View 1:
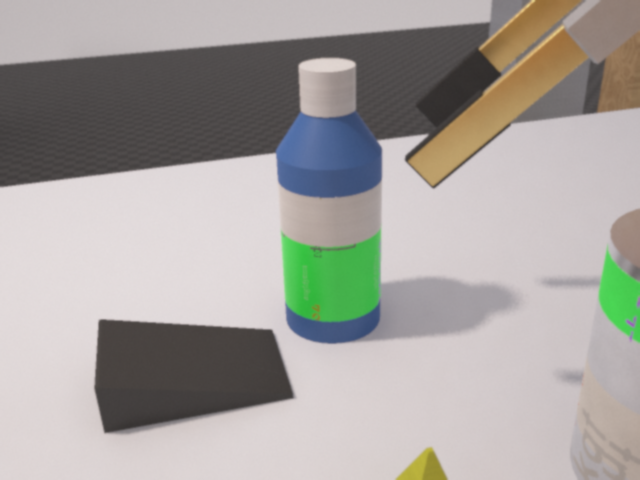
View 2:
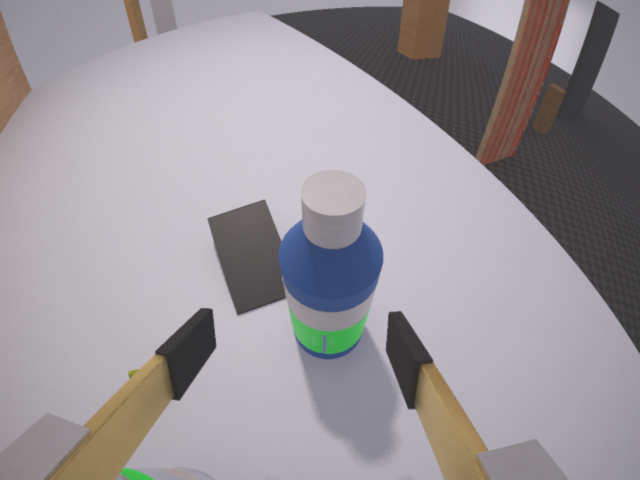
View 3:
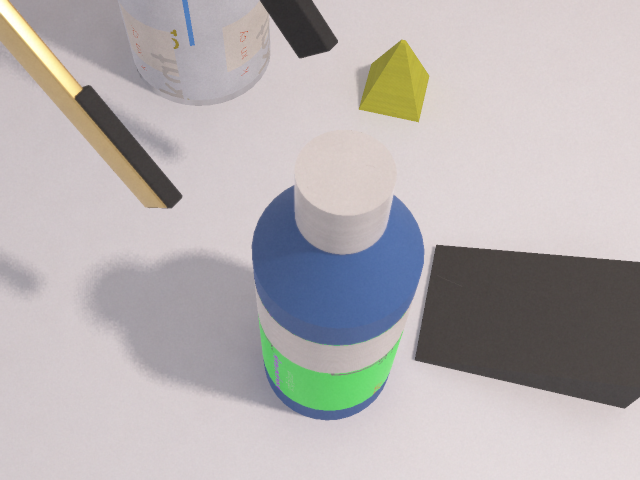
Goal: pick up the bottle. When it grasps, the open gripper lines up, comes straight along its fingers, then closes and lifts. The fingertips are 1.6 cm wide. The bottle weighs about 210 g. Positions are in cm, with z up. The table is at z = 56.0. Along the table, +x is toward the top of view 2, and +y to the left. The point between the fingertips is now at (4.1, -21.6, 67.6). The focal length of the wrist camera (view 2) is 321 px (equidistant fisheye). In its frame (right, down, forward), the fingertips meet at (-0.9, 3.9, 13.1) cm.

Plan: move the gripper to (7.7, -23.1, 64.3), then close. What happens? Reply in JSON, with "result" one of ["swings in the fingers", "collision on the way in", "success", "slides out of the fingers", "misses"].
{"result": "success"}

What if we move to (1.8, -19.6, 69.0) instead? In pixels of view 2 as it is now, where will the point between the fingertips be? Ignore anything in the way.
(241, 373)

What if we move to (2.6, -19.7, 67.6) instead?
(252, 363)

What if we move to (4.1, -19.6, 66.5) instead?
(257, 339)

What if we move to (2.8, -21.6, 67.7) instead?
(298, 359)

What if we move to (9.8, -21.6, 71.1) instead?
(299, 175)

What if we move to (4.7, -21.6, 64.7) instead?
(303, 340)

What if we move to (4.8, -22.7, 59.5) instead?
(325, 364)

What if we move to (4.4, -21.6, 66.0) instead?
(301, 336)
